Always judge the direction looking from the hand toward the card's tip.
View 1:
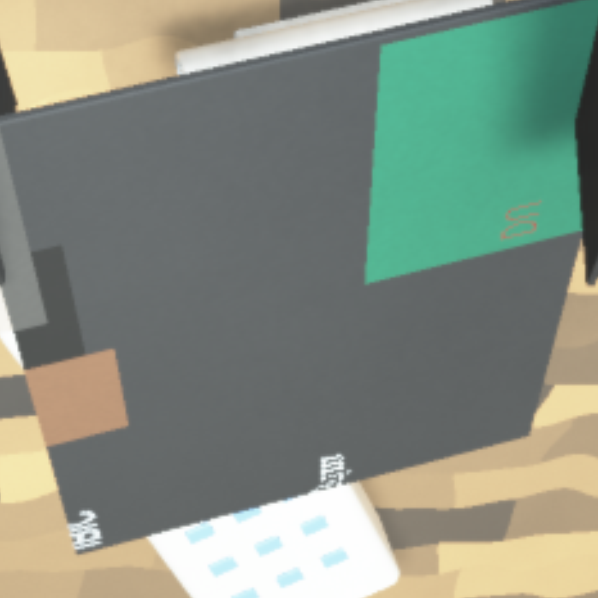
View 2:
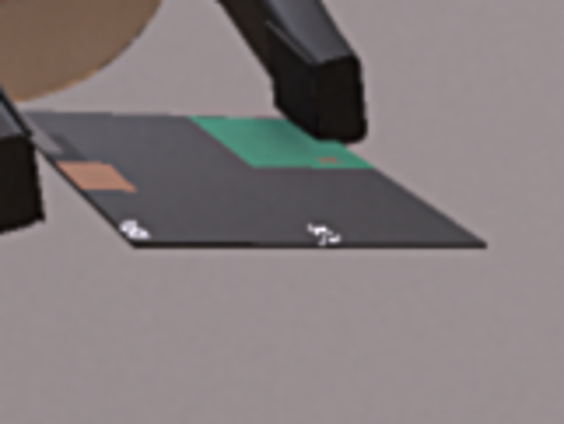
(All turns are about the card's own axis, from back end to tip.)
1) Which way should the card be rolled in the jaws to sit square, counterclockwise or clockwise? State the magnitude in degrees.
16 degrees clockwise
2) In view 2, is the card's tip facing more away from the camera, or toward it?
Toward
